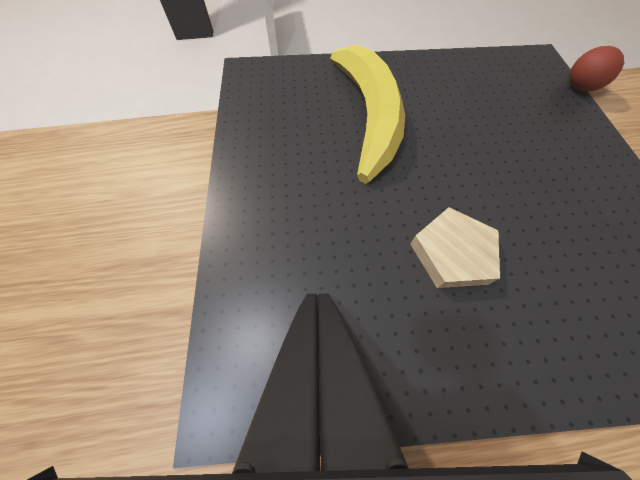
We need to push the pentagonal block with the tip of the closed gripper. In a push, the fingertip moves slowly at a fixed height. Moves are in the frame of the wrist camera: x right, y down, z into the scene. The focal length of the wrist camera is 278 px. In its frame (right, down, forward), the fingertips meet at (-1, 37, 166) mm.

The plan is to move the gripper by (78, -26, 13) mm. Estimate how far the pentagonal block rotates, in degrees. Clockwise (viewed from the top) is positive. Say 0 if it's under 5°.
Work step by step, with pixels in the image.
The push goes from (317, 301) to (439, 256).
In the image, it goes mostly right.
The center of mass is at (456, 249).
The push's line passes through the center of mass.
Pushing right, through the center of mass, slides it with almost no turn.
Answer: 0

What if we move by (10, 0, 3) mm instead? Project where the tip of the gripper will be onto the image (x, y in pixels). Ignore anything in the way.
(334, 300)

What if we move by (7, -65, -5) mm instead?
(328, 191)

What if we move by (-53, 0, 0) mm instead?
(229, 301)

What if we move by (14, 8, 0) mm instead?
(341, 314)
